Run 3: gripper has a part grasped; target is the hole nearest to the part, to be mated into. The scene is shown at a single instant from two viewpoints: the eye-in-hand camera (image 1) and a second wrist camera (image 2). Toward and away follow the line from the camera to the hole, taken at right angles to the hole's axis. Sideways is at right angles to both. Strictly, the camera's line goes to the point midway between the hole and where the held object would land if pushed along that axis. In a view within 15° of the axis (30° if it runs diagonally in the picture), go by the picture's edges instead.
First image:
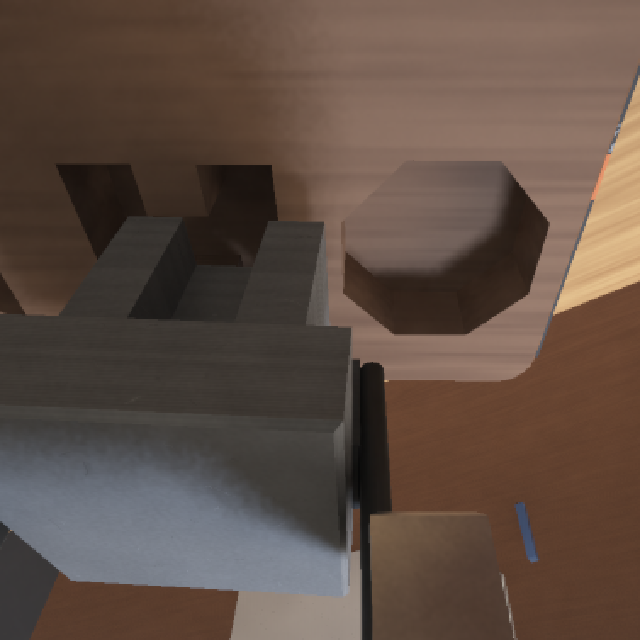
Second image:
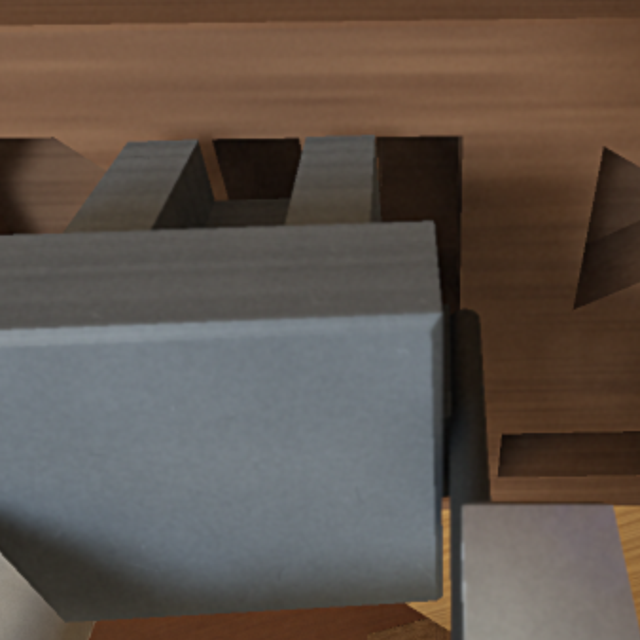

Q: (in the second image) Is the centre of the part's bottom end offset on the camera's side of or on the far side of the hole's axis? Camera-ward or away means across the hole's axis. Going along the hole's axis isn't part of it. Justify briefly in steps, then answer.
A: The second image: leading end at (274, 241), hole at (351, 240)
The first image: leading end at (242, 297), hole at (189, 259)
Let g be the gap along the axis, d the offset away from the second image's camera, and s the offset to the right in the second image
s ≈ -13.4 mm
In the second image it looks 2.3 mm out along the axis: 0.59 g + 0.8 d + 0.07 s = 2.3
In the first image it looks 2.4 mm out along the axis: 0.6 g - 0.77 d + 0.21 s = 2.4
Solving: g = 7.1 mm, d = -1.2 mm
Answer: camera's side
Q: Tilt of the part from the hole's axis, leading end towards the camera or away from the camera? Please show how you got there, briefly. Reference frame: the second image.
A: If it were straight, the part would be seen about 38° from end-on
It's seen about 35° from end-on
Its rear end leans 38 - 35 = 3° towards the camera, so its leading end points away from the camera
Answer: away
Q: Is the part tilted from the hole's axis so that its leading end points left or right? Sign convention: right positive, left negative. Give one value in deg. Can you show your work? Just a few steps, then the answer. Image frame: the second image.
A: Leading end at (274, 241)
50 mm back along its center line: (214, 478)
If it were straight, that would be at (201, 487)
The difference has a component of 11.4 px right
At about 8.78 px/mm, that's 11.4 / 8.78 = 1.3 mm
Its rear end leans asin(1.3 / 50) = 1° that way, so its leading end points left
Answer: -1
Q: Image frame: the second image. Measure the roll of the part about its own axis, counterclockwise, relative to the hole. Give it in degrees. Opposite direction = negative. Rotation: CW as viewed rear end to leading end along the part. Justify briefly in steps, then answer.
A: Across its leading end, its midline runs from (164, 244) to (382, 237)
Matched to the hole, that would run from (164, 245) to (382, 237)
So it's rolled about 0°
Answer: 0
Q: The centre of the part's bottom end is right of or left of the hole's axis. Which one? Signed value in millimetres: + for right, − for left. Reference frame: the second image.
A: -13.4
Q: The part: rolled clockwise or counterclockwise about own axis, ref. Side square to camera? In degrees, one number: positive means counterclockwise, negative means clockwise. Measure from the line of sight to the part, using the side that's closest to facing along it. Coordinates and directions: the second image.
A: 22
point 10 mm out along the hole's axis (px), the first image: (177, 285)
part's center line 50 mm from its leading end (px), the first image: (174, 501)
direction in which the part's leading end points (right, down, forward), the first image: [0.06, -0.74, 0.67]
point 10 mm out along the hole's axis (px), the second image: (346, 273)
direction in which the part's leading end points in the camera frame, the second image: [-0.06, -0.67, 0.74]
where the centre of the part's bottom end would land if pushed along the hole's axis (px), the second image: (281, 218)
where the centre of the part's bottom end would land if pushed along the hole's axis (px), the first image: (248, 279)
